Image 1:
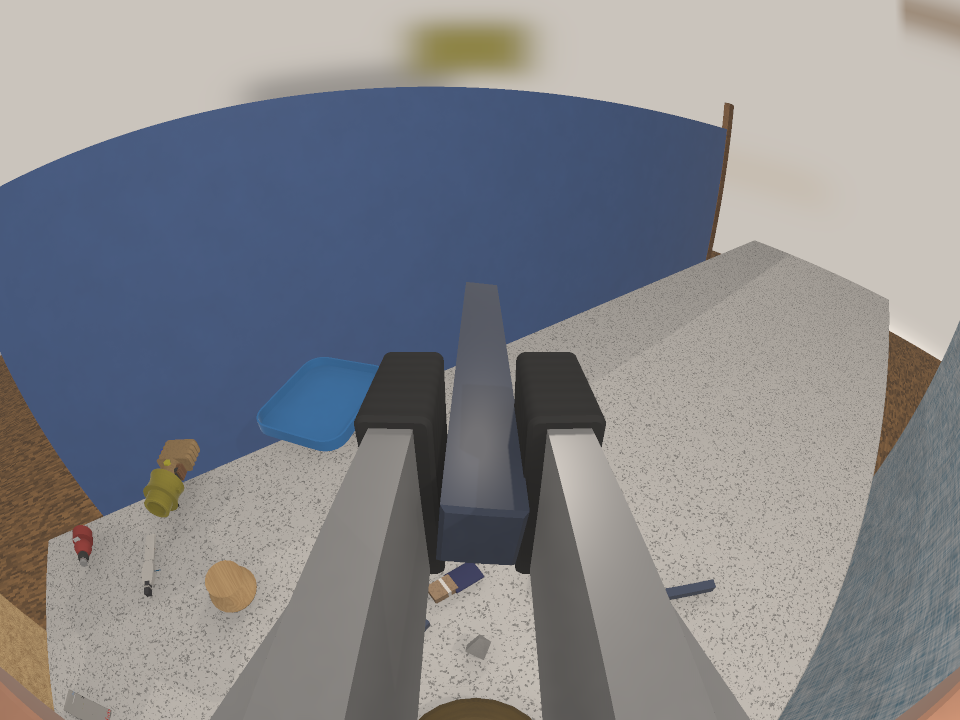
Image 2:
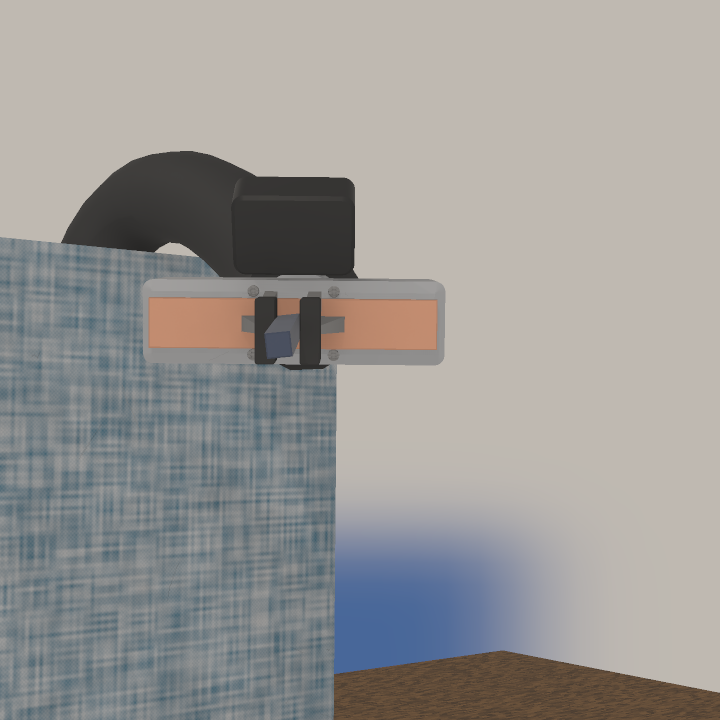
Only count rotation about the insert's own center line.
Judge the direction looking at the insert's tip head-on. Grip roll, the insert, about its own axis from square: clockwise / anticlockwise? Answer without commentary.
anticlockwise
